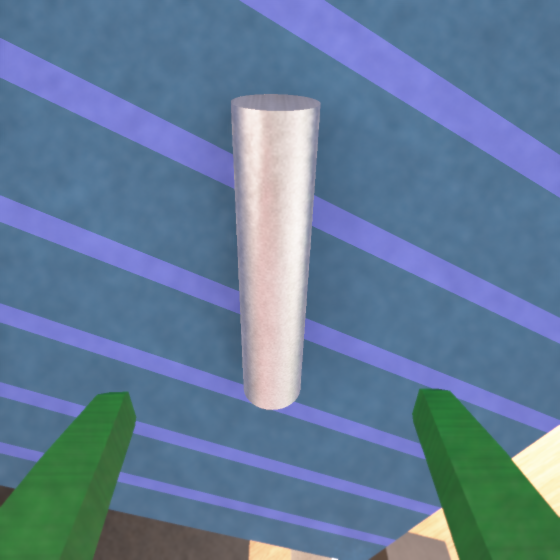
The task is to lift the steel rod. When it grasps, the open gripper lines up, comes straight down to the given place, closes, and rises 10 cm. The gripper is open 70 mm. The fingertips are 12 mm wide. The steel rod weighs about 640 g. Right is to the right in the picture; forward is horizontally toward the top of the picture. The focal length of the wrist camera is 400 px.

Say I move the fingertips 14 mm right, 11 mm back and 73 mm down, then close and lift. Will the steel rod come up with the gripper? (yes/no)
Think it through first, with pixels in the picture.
Open fingertips: [222, 277] and [391, 276]
Their height above the table: 12 mm
Way in: clear.
The fingers overlap it by 16 mm from their tips.
Width at the pads: 27 mm
Once gripped, the pads press on it head-on.
Weight: about 640 g
Center of mass: [273, 276], 2 mm horizontally from the middle of where it's gripped
The pads can hold that.
Answer: yes
